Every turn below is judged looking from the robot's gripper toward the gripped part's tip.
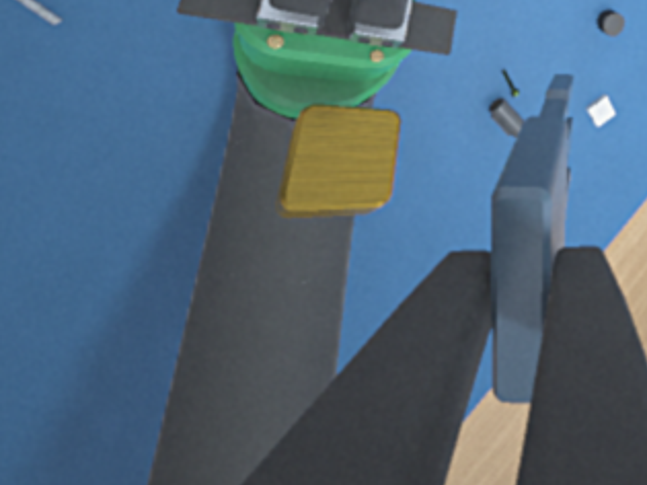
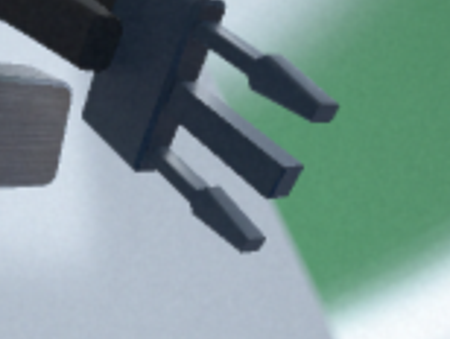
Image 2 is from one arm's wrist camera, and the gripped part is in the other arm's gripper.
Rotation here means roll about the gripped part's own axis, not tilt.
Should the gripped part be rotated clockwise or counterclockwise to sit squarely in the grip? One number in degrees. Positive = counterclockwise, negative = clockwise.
4
